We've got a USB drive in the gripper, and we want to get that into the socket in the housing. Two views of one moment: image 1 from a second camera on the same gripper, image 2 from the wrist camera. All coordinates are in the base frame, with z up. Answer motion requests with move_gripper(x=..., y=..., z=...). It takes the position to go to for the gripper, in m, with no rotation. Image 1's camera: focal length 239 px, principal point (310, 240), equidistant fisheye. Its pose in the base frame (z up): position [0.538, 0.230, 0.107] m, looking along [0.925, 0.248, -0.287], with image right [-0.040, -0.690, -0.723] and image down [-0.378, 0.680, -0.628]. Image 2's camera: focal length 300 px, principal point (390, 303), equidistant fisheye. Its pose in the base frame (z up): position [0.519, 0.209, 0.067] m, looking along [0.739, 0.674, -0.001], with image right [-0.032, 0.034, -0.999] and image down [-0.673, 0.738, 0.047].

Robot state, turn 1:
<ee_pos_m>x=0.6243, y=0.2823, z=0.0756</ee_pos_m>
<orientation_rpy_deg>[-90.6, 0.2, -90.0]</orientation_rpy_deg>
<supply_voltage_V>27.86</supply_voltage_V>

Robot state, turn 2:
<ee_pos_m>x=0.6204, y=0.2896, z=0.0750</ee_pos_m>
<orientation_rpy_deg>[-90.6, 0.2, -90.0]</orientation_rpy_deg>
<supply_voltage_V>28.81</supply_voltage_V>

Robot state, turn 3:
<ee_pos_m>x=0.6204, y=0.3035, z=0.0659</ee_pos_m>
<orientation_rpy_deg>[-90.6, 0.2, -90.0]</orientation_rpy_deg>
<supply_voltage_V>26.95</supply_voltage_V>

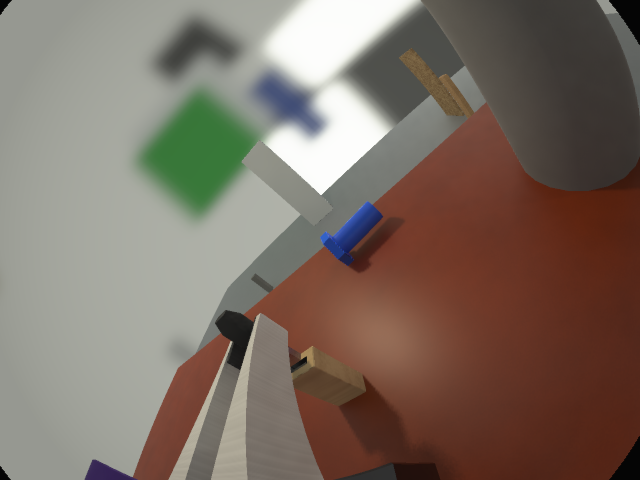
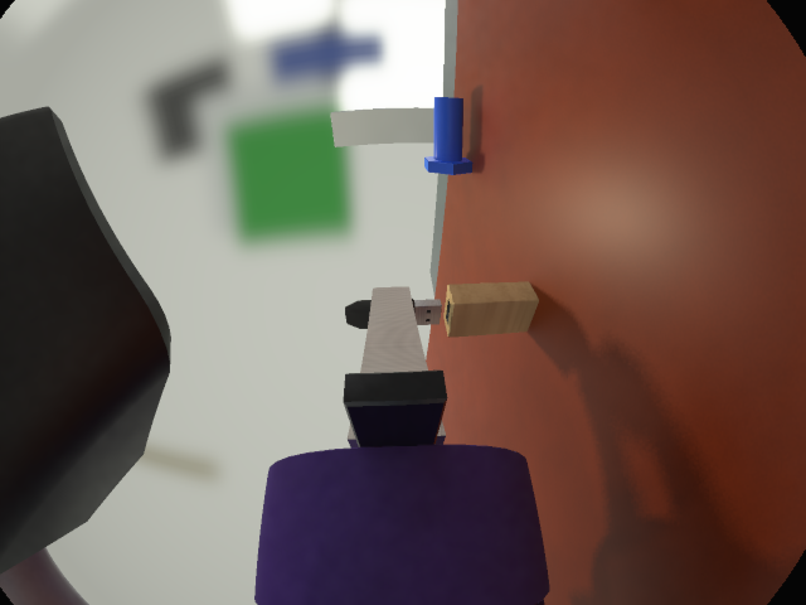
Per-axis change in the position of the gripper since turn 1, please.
x=-0.0039, y=0.0212, z=-0.0097
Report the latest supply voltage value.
26.95 V
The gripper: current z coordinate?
0.0659 m
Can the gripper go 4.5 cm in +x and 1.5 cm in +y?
move_gripper(x=0.6654, y=0.3185, z=0.0659)
